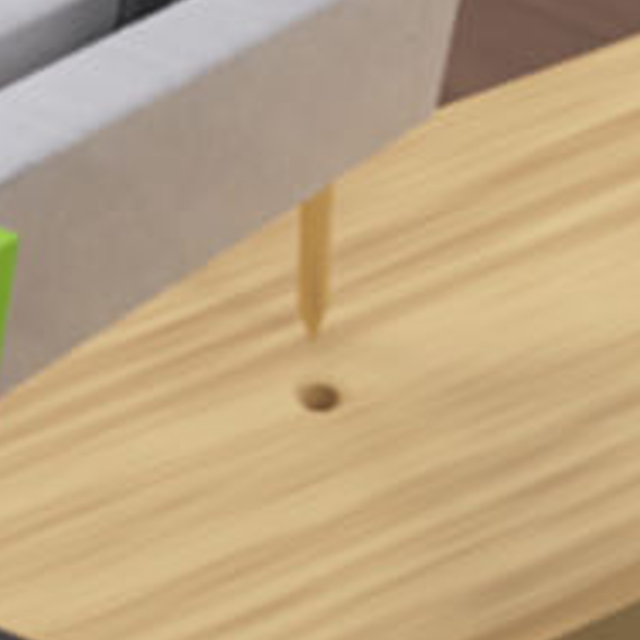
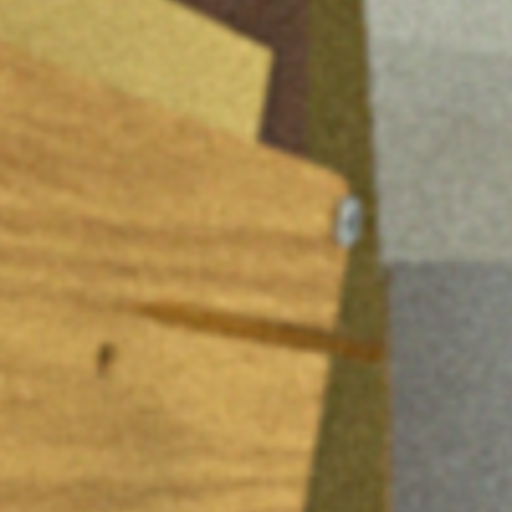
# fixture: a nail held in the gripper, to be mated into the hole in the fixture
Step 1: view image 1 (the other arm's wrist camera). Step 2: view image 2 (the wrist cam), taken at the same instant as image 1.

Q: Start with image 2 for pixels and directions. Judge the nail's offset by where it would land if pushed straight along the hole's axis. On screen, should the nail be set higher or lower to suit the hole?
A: lower

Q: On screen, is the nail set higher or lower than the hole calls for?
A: higher

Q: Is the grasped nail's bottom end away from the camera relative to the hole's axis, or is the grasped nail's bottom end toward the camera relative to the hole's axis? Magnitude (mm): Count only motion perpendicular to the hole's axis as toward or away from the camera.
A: Away, 2.5 mm

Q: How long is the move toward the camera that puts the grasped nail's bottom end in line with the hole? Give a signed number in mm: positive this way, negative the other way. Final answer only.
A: 2.5
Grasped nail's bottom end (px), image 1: x=312, y=339
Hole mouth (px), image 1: x=320, y=393
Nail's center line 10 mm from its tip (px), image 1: x=314, y=249
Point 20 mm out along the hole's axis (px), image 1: x=326, y=207
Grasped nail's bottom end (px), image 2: x=129, y=305
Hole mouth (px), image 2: x=107, y=359
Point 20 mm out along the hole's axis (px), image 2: x=297, y=396
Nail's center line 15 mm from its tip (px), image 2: x=269, y=331
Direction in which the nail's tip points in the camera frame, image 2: [-0.93, -0.08, 0.35]
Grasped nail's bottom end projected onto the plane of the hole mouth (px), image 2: x=128, y=305
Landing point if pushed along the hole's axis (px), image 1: x=312, y=341

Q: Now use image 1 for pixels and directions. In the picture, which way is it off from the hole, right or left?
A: left

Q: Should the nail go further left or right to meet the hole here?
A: right
